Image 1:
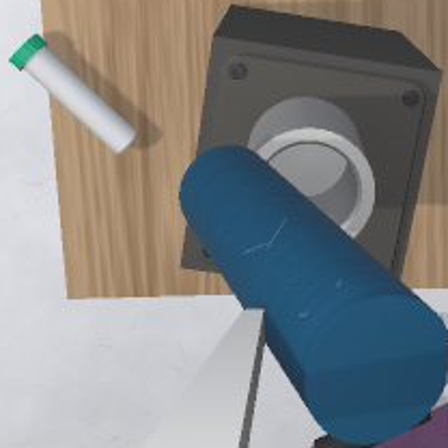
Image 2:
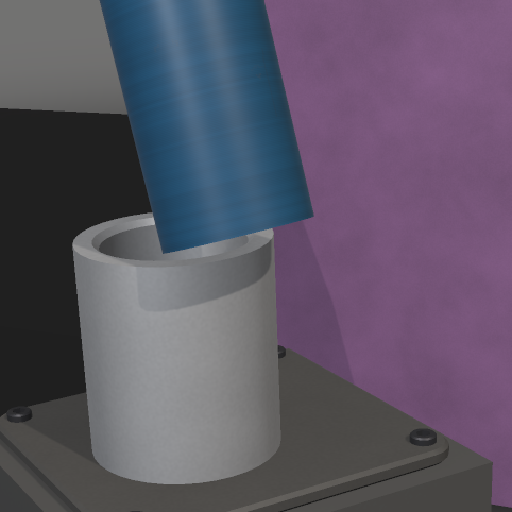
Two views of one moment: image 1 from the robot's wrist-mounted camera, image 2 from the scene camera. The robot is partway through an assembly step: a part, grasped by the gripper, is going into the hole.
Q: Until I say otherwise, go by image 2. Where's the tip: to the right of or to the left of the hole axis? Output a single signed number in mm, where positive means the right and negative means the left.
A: +11.8
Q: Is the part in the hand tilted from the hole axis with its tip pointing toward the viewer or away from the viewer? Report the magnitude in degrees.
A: toward, 15°
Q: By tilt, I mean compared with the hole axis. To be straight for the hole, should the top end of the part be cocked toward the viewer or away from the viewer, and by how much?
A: Toward the viewer, 15°
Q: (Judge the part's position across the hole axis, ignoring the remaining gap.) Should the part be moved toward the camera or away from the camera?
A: away from the camera
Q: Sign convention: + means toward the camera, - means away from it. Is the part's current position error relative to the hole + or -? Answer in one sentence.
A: The error is +.
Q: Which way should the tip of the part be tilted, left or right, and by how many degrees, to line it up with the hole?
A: Left, 11 degrees
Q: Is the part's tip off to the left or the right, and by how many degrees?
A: The right, 11°
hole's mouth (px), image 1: (308, 192)
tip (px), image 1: (227, 192)
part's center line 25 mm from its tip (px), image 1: (252, 221)
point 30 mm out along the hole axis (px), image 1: (312, 230)
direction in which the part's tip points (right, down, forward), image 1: [-0.34, -0.21, 0.92]
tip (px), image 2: (238, 234)
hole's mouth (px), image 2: (173, 236)
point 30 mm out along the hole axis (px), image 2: (162, 75)
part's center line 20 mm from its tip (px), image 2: (210, 120)
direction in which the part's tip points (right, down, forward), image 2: [0.24, 0.96, 0.14]
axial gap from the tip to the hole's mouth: 5.3 mm
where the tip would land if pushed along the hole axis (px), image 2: (239, 263)
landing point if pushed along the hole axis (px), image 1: (228, 186)
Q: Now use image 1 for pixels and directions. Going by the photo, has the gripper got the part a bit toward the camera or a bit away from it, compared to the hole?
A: A bit toward the camera, 0.9 mm.
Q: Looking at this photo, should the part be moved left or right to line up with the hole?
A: It should be moved right.
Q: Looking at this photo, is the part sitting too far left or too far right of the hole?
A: It's sitting too far left.
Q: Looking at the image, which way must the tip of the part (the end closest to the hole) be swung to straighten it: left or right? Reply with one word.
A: right
